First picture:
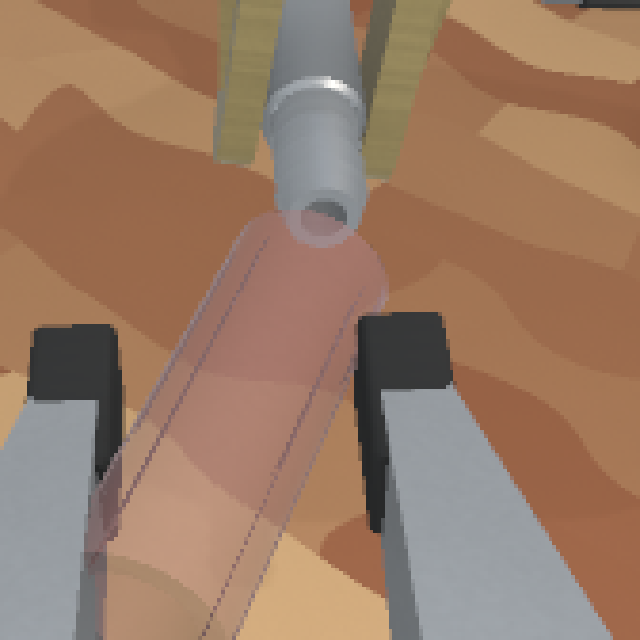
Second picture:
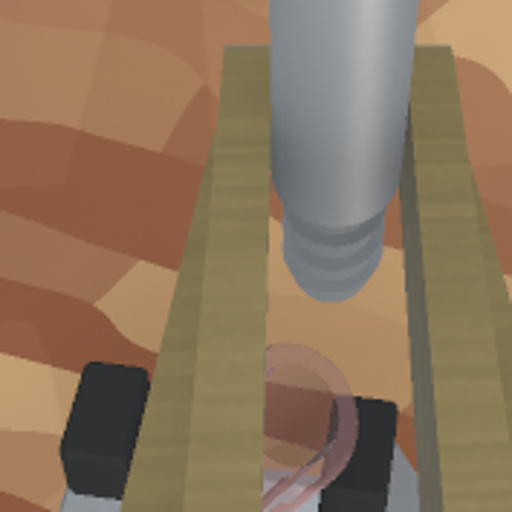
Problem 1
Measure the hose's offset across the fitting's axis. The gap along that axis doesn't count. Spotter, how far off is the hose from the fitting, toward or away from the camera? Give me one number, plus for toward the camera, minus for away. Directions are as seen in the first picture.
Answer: +7 mm
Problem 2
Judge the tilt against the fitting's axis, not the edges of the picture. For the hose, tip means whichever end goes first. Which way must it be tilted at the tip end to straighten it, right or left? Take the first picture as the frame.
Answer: left
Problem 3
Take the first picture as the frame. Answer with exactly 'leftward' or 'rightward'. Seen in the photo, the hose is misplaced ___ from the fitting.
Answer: leftward
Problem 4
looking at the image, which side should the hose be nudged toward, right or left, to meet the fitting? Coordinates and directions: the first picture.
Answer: right
